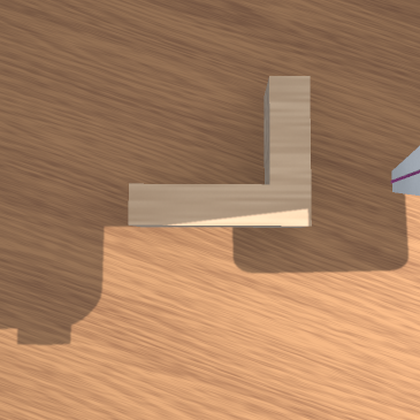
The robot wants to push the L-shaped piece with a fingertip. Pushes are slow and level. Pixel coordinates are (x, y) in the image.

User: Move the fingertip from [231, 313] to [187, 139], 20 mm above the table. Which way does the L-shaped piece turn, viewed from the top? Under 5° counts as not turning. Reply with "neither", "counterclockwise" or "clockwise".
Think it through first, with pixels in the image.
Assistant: In the image, it goes mostly up.
The center of mass is at [245, 180].
The push's line passes left of the center of mass.
Pushing up, left of the center of mass, turns it clockwise.
Answer: clockwise
